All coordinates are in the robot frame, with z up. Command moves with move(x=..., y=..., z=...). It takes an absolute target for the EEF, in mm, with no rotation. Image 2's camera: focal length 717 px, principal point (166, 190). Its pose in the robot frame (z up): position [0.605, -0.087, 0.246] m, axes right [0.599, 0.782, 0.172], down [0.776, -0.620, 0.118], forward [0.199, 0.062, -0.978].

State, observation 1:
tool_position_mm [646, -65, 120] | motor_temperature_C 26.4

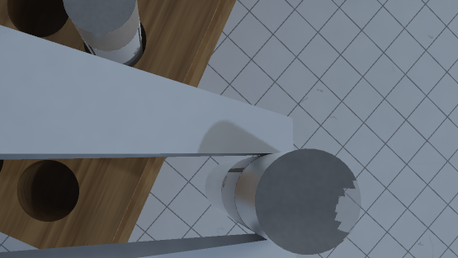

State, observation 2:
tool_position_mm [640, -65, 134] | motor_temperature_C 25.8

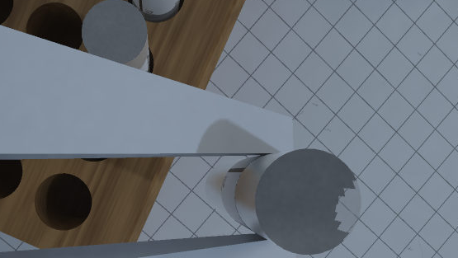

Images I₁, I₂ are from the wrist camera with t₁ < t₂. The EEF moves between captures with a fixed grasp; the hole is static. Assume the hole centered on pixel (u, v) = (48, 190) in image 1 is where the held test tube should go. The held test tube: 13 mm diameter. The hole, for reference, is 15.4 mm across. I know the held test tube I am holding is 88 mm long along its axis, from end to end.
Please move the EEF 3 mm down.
move(x=640, y=-65, z=131)
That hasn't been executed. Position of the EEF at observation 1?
[646, -65, 120]
